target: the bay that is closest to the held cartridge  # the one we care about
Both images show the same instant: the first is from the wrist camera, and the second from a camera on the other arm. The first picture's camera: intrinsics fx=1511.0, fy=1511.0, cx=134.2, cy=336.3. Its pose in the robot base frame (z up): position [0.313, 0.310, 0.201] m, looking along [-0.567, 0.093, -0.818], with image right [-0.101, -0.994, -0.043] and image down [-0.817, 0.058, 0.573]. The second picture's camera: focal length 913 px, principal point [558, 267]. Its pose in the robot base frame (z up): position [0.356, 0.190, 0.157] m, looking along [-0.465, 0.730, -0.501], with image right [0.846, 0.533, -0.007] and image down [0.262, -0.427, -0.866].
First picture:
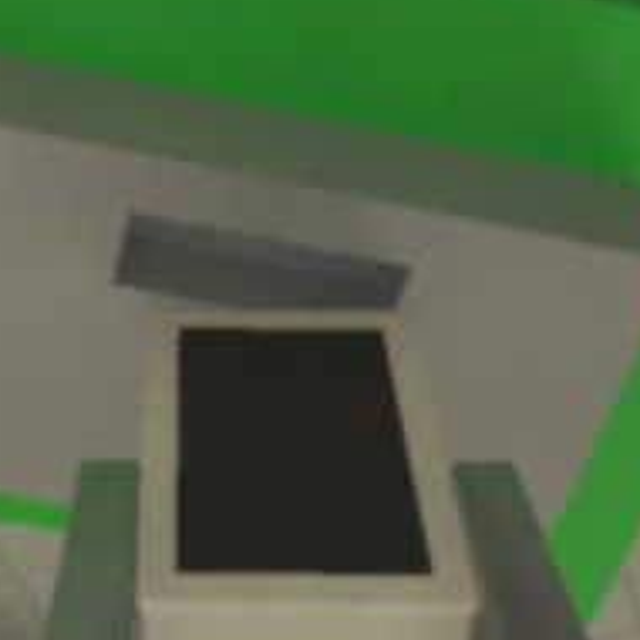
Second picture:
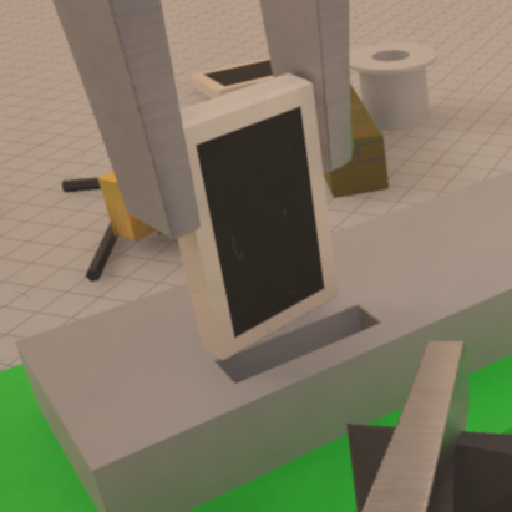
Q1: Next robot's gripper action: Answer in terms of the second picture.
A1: Swing the held cartridge's rear end 3.1° farther from the camera, pivoting on its tip. Twist it 12.4° clockwise, as seen from its rear end. Shift the held cartridge 5.3 mm right and 4.1 mm closer to the camera. Then slide it straight in.
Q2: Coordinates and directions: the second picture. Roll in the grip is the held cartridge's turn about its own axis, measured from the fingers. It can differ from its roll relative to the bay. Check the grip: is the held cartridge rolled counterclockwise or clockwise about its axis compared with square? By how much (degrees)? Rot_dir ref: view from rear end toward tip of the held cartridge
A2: 0.0°
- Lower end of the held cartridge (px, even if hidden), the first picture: [277, 333]
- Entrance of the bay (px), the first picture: [261, 277]
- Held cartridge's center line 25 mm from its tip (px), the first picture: [287, 443]
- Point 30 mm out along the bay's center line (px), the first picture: [267, 416]
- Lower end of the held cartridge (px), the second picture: [273, 323]
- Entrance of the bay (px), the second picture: [300, 340]
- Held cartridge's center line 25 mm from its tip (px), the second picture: [258, 234]
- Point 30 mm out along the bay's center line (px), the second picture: [280, 232]
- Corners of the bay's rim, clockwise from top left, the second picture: [215, 360], [357, 304], [380, 322], [235, 382]
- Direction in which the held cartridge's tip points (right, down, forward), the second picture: [-0.03, 0.84, 0.54]
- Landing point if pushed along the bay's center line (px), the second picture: [276, 336]
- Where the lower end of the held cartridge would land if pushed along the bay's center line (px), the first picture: [276, 316]
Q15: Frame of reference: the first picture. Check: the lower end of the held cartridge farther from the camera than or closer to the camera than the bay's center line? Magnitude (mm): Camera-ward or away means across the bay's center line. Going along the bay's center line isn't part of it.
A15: 6.5 mm farther
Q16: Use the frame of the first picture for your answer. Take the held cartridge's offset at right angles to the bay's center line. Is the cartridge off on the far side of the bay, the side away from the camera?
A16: Yes
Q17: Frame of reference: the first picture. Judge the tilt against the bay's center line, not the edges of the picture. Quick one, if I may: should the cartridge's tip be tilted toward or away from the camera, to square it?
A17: Toward
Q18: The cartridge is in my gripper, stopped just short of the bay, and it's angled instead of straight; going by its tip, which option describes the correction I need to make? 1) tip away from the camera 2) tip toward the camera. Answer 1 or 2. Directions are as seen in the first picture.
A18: 2
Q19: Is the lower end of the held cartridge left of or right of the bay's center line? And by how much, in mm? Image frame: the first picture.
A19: 1.7 mm right
